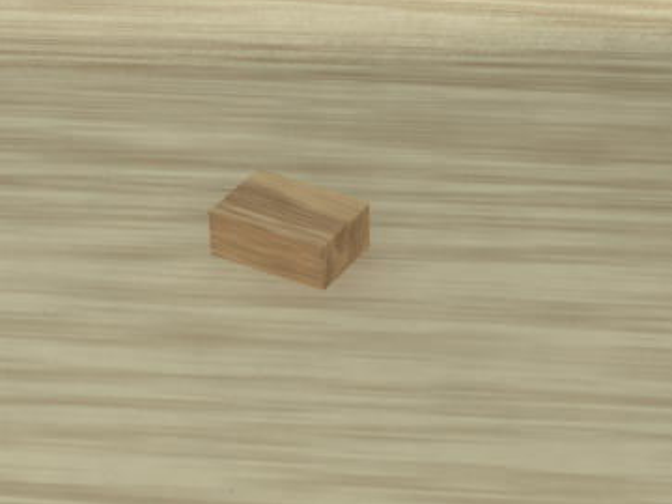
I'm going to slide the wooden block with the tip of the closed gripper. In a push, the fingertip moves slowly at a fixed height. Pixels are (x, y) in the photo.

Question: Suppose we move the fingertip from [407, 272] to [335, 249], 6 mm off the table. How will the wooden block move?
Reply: It slides along with almost no turn.
